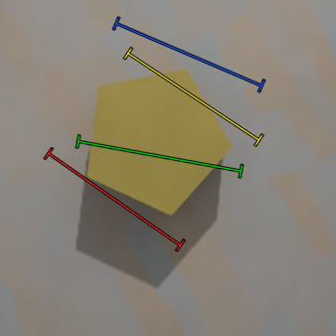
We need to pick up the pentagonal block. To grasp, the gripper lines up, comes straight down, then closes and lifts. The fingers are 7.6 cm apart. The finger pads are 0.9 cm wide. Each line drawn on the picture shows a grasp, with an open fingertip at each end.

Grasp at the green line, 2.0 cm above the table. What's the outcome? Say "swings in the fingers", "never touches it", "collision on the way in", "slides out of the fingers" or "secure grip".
secure grip
